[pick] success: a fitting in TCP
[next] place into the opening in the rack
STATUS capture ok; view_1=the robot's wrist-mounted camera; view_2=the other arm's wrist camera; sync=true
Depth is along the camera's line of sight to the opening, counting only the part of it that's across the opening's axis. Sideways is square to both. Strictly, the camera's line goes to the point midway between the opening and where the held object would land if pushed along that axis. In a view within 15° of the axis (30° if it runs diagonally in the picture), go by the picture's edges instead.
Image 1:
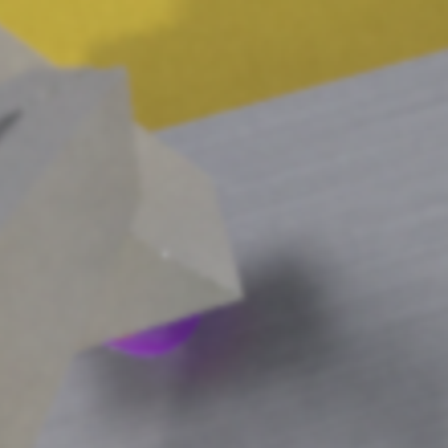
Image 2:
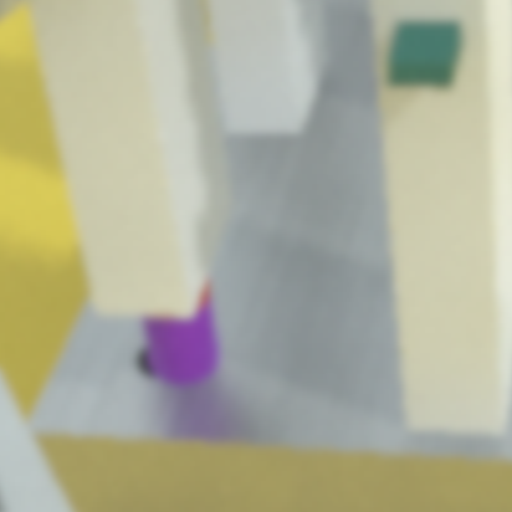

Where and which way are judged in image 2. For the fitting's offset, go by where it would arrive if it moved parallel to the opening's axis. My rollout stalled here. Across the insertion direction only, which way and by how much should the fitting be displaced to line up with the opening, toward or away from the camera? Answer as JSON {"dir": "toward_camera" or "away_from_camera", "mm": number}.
{"dir": "away_from_camera", "mm": 2}
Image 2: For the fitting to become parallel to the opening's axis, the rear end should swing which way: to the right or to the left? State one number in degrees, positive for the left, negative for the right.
0
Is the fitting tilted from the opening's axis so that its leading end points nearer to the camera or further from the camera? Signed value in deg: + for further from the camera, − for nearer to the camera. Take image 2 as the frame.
0
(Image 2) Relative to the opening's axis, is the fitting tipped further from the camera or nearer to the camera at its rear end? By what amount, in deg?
0°
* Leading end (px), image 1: (153, 308)
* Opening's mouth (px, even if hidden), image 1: (165, 281)
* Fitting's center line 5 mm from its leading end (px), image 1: (128, 297)
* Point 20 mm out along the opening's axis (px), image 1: (57, 224)
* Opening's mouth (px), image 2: (172, 356)
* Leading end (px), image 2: (186, 363)
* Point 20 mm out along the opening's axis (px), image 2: (137, 173)
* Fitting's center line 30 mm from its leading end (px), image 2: (133, 74)
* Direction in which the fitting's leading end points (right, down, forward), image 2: [0.08, 0.79, 0.61]
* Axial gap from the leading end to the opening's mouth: 0 mm
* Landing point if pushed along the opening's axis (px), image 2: (186, 365)
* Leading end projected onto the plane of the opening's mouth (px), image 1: (154, 309)
